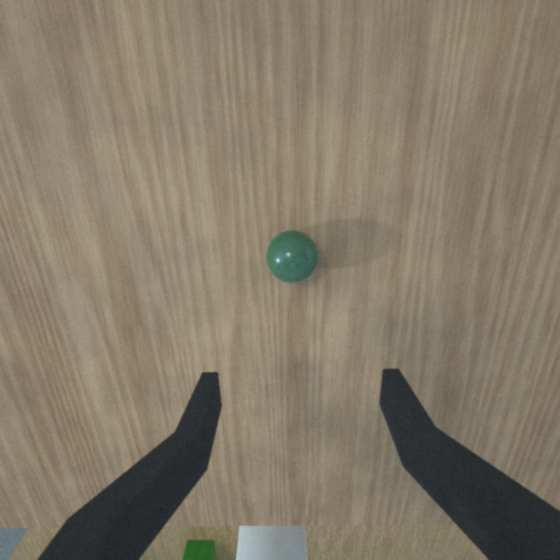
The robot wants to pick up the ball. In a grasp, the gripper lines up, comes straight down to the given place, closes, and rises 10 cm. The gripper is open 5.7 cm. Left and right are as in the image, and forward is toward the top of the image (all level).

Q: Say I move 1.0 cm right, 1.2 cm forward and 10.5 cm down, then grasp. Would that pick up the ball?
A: Yes

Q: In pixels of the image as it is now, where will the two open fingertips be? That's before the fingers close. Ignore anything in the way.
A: (263, 261) and (353, 259)

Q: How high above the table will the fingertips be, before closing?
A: 0.2 cm

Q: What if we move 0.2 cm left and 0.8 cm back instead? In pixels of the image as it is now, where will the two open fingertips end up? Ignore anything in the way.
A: (216, 406) and (372, 404)

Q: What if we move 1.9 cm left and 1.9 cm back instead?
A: (174, 431) and (324, 428)

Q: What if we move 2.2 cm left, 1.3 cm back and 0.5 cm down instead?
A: (167, 408) and (316, 405)

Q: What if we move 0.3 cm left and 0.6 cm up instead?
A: (207, 402) and (375, 399)

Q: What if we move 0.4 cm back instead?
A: (220, 399) and (379, 396)

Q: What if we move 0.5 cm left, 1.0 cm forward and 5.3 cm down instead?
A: (227, 299) and (344, 296)

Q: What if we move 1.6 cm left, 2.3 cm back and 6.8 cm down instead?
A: (215, 340) and (315, 338)
